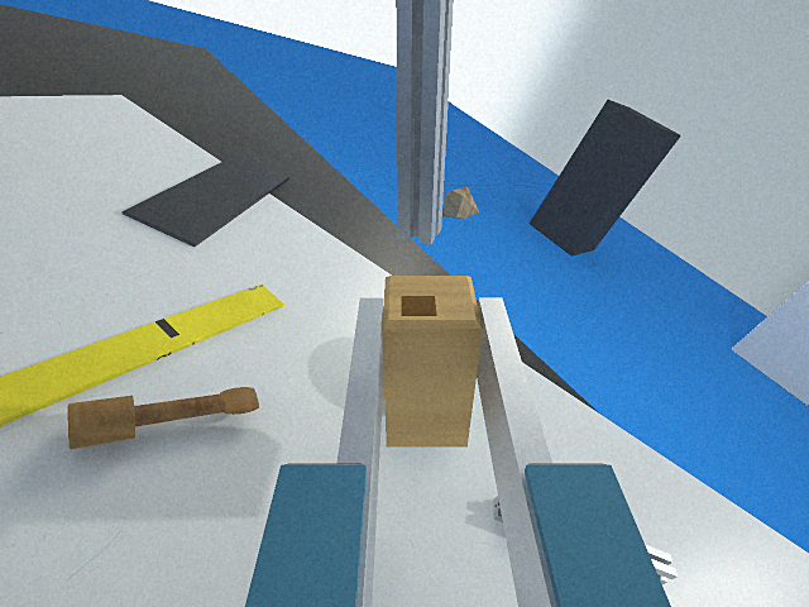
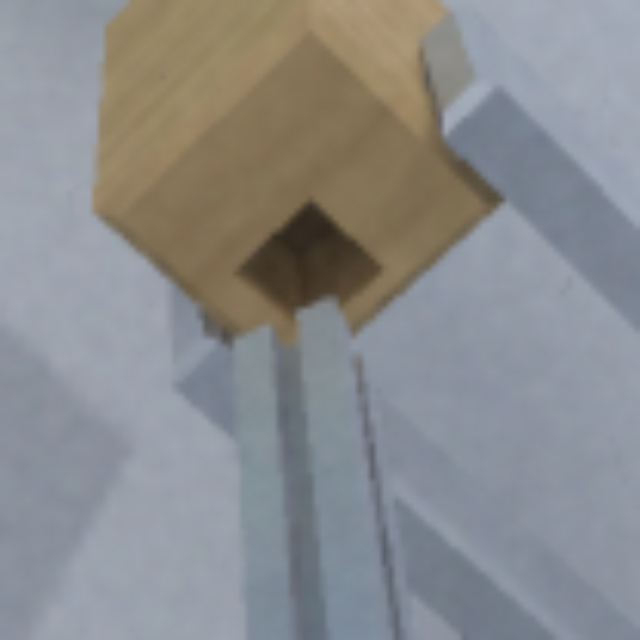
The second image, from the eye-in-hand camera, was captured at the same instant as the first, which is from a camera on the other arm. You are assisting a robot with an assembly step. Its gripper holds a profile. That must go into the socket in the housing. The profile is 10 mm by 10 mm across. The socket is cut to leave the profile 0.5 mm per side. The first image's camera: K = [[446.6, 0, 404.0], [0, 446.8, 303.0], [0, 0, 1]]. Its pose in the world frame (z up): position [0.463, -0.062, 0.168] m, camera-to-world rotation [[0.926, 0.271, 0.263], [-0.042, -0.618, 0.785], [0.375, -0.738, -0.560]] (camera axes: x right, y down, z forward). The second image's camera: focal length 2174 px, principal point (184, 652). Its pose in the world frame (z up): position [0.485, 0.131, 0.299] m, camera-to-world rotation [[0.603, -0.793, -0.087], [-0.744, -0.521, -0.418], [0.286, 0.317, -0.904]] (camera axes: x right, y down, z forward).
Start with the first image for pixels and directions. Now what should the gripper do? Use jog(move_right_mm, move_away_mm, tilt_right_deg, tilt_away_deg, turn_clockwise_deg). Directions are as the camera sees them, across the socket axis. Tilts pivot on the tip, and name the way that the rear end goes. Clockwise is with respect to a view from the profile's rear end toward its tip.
jog(0.0, -2.4, 0, -1, -21)

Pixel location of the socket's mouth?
(418, 305)

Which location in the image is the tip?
(419, 234)

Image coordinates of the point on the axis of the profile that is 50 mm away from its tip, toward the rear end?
(424, 34)

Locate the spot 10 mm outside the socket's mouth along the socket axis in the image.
(419, 278)

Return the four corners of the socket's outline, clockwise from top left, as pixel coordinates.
(401, 295), (434, 295), (436, 315), (401, 315)

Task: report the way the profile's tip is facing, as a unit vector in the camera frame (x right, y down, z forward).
[0.00, 0.82, 0.57]

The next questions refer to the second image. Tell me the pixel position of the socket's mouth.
(309, 270)

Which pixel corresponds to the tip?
(305, 362)

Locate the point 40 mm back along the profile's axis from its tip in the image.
(328, 593)

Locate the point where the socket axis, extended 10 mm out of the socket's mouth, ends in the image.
(314, 313)

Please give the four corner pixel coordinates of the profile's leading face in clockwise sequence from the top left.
(233, 338), (333, 295), (375, 385), (277, 425)

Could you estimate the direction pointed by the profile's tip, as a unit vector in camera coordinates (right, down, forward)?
[0.00, -0.56, 0.83]

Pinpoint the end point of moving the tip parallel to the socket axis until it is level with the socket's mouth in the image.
(293, 255)

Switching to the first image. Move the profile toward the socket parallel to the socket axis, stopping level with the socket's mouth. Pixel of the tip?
(418, 301)

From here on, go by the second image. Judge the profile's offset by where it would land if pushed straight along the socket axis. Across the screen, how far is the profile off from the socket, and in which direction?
1 mm to the left

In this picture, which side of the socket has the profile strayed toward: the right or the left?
It has strayed toward the left.
